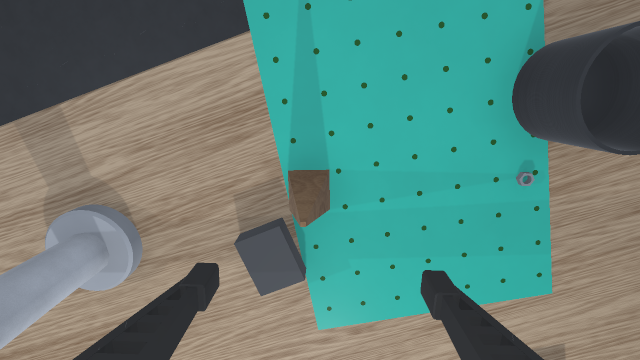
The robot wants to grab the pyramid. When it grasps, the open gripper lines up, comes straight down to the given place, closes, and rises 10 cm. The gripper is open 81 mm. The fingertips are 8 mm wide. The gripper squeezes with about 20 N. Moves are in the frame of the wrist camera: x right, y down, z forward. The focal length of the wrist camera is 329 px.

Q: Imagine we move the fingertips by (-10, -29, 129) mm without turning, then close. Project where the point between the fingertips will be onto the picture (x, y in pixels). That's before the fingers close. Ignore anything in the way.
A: (307, 193)

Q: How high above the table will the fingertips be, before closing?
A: 71 mm

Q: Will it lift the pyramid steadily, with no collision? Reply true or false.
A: false
